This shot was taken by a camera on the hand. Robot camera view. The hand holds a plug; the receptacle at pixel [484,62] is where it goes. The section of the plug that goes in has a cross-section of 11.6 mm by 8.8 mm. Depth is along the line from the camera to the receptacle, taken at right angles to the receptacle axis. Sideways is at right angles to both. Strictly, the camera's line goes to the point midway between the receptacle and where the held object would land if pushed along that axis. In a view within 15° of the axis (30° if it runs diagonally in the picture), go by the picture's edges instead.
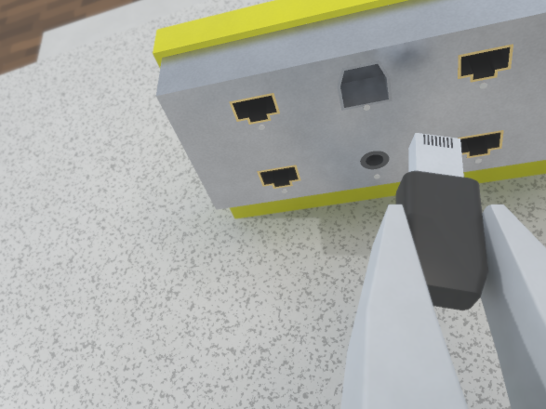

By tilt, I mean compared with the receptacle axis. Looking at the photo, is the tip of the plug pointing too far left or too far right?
It's pointing too far right.

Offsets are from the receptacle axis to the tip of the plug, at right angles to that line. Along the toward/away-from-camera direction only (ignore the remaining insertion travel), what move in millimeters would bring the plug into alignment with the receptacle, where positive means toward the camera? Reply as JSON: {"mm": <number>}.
{"mm": 4}

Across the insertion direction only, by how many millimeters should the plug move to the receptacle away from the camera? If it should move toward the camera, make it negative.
-4 mm

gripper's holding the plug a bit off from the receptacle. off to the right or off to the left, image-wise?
to the left

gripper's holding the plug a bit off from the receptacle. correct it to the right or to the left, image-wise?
to the right

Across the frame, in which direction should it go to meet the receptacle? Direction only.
right

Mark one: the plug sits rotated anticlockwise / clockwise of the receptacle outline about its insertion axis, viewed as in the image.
clockwise
